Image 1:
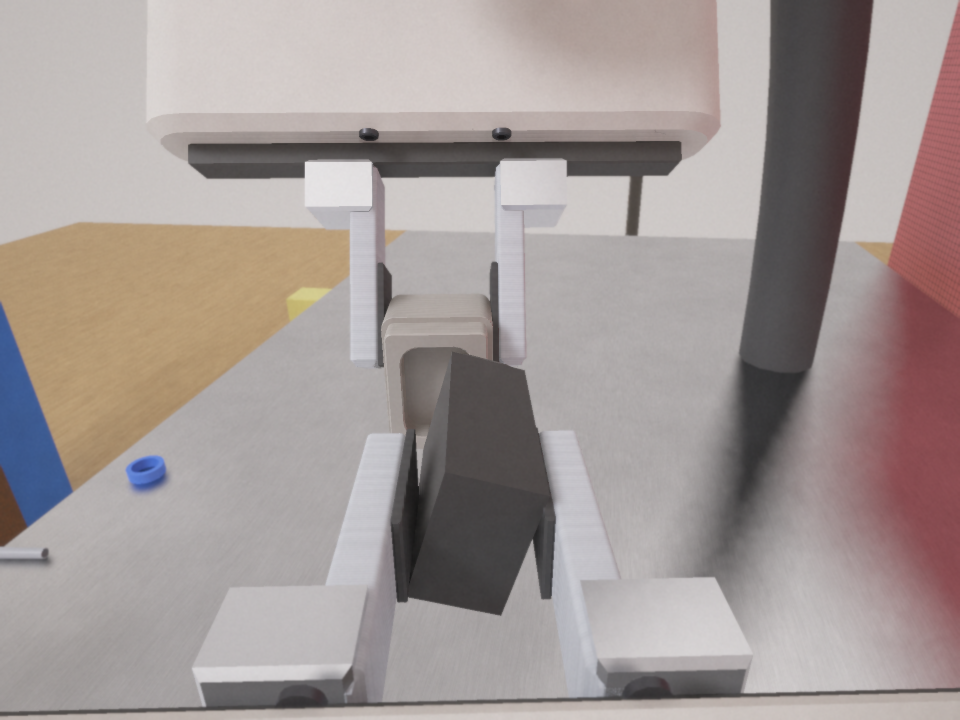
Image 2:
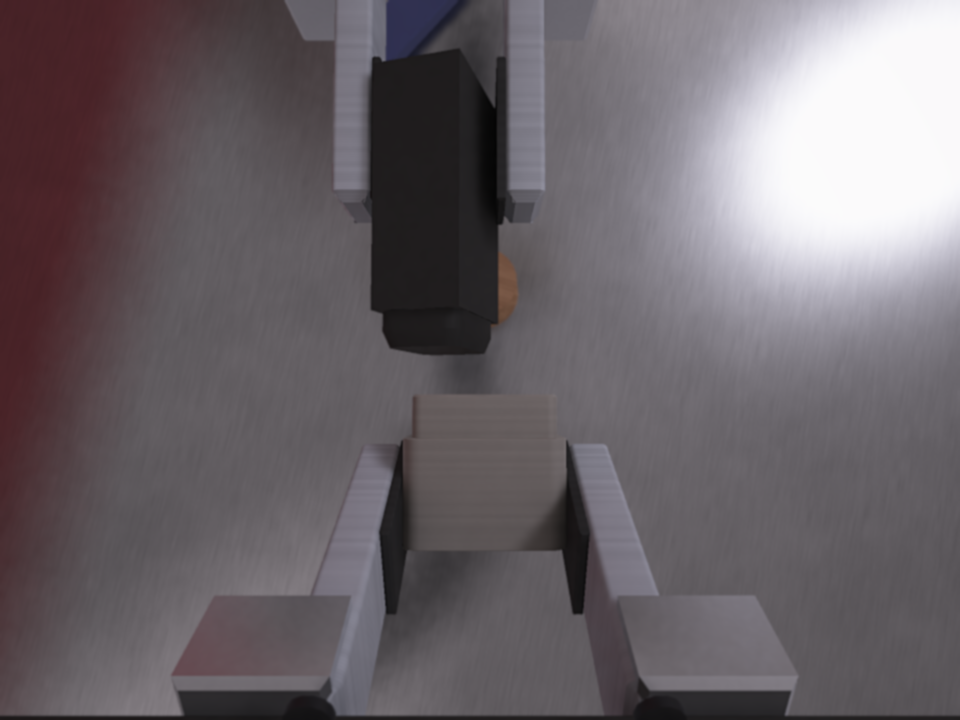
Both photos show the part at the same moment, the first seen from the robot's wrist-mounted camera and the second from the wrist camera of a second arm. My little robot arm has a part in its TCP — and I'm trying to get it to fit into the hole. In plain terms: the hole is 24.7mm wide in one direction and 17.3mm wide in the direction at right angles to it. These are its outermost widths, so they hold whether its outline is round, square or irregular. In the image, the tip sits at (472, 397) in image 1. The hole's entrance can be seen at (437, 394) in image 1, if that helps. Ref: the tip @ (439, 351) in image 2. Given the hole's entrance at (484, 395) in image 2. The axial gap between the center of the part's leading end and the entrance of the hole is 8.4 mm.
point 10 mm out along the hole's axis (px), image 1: (435, 413)
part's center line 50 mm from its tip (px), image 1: (474, 542)
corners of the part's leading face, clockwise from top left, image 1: (455, 352), (513, 366), (488, 439), (433, 426)
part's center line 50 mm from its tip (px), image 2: (440, 97)
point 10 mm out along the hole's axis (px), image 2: (484, 344)
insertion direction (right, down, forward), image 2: [0.00, 1.00, -0.07]
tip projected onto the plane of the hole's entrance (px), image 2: (439, 395)
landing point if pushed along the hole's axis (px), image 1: (472, 381)

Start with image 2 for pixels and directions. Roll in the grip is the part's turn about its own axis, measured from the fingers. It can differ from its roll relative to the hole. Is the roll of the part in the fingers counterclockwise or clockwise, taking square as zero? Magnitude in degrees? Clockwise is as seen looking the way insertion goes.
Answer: clockwise, 17 deg

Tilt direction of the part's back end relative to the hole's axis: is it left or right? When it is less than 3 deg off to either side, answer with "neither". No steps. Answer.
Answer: neither

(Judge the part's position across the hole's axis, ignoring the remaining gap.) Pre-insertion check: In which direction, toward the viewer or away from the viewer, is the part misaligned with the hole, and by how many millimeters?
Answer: Toward the viewer, 3.1 mm

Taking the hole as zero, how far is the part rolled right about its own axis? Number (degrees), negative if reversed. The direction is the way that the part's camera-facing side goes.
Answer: -17

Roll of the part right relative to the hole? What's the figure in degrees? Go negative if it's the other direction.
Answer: -17

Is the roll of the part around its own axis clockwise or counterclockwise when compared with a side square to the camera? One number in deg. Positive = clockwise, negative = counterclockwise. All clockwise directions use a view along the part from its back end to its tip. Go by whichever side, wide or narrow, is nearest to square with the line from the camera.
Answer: 21
